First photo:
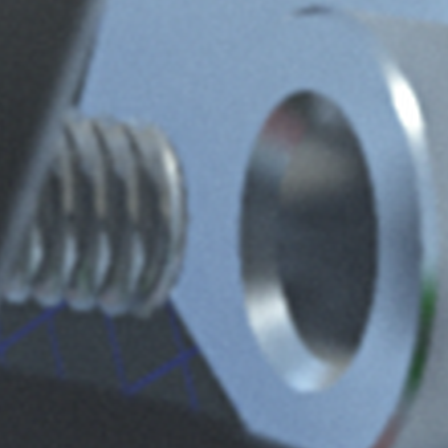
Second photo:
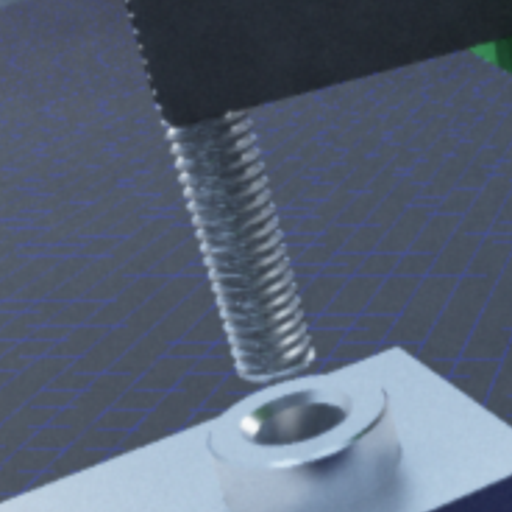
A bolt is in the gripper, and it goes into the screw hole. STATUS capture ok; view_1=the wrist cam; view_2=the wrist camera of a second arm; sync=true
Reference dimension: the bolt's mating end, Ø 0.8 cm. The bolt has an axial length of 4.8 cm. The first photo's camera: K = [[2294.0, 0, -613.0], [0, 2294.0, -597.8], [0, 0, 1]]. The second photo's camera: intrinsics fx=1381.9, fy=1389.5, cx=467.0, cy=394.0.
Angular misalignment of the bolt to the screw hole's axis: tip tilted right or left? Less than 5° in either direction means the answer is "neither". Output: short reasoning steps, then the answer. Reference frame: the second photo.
Tip at (276, 364)
20 mm back along its center line: (221, 171)
If it were straight, that would be at (221, 171)
The difference has a component of 0.0 px left
At about 10.91 px/mm, that's 0.0 / 10.91 = 0.0 mm
Its back end leans asin(0.0 / 20) = 0° that way
Answer: neither

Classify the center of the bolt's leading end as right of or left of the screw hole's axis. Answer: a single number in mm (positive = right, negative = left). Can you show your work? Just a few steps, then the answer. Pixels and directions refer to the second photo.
Tip at (276, 364), screw hole at (297, 416)
Gap along the axis ≈ 6.3 mm
Pushed straight in, it lands at (292, 420)
Its miss has a component of 5.2 px left
Scale that way ≈ 9.98 px/mm
Offset = 5.2 / 9.98 = 0.5 mm
Answer: -0.5

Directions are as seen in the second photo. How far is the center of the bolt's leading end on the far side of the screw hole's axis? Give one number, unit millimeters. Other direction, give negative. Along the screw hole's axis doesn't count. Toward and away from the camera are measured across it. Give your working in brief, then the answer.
The second photo: tip at (276, 364), screw hole at (297, 416)
The first photo: tip at (149, 217), screw hole at (304, 237)
Let g be the gap along the axis, d the offset away from the second photo's camera, and s the offset to the right in the second photo
s ≈ -0.5 mm
In the second photo it looks 5.4 mm out along the axis: 0.9 g + 0.43 d = 5.4
In the first photo it looks 6.0 mm out along the axis: 0.89 g - 0.31 d - 0.33 s = 6.0
Solving: g = 6.3 mm, d = -0.7 mm
Answer: -0.7
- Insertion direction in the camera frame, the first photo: [0.98, 0.16, 0.07]
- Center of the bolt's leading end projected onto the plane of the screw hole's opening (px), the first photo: (295, 238)

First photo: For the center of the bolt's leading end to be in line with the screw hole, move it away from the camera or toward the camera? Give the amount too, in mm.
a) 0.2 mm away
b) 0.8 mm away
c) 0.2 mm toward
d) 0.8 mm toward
d

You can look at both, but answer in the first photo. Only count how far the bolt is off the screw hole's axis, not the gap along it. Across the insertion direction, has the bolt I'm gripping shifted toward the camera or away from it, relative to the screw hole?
It has shifted away from the camera.
